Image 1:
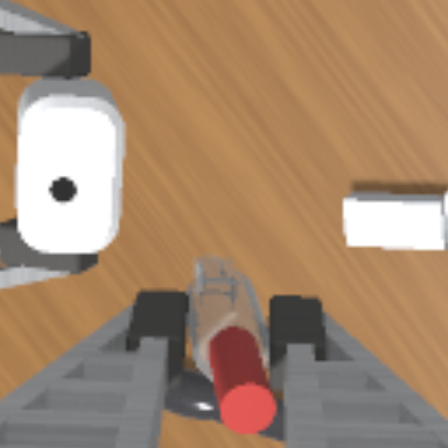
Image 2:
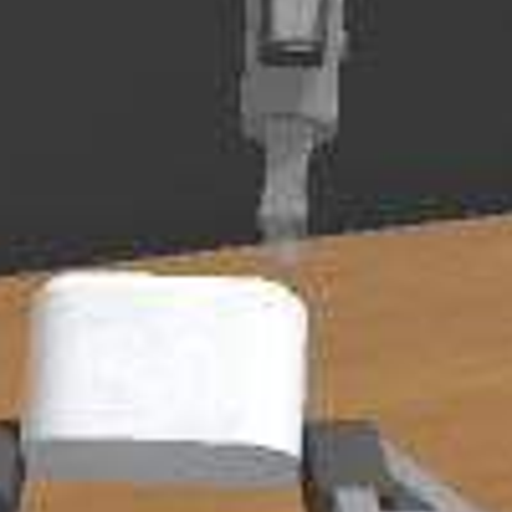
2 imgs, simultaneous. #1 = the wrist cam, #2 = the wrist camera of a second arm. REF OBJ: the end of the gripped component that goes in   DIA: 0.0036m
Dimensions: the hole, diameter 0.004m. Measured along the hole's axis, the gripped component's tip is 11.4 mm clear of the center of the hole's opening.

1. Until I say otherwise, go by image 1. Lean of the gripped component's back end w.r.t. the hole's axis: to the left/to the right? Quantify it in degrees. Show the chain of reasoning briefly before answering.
Tip at (210, 264)
50 mm back along its center line: (247, 407)
If it were straight, that would be at (277, 406)
The difference has a component of 28.4 px to the left
At about 8.56 px/mm, that's 28.4 / 8.56 = 3.3 mm
Its back end leans asin(3.3 / 50) = 4° that way, so its tip points to the right
=> left, 4 degrees
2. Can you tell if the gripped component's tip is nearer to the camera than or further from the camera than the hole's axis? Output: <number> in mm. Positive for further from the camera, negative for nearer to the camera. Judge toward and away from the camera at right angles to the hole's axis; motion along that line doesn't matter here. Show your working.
Image 1: tip at (210, 264), hole at (63, 190)
Image 2: tip at (281, 266), hole at (190, 295)
Let g be the gap along the axis, d the offset away from image 1's camera, and s the offset to the right in image 1
s ≈ 17.7 mm
In image 1 it looks 14.9 mm out along the axis: 0.29 g + 0.95 d - 0.14 s = 14.9
In image 2 it looks 3.7 mm out along the axis: 0.94 g - 0.09 d - 0.32 s = 3.7
Solving: g = 11.4 mm, d = 14.8 mm
=> 14.8
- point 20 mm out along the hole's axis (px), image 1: (70, 230)
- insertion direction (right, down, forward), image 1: [-0.21, -0.33, 0.92]
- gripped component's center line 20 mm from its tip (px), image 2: (290, 90)
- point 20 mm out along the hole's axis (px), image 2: (202, 101)
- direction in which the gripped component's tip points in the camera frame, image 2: [-0.05, 0.97, -0.24]
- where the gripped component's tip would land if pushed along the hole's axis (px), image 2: (277, 368)
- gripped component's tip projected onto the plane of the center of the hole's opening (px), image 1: (199, 240)
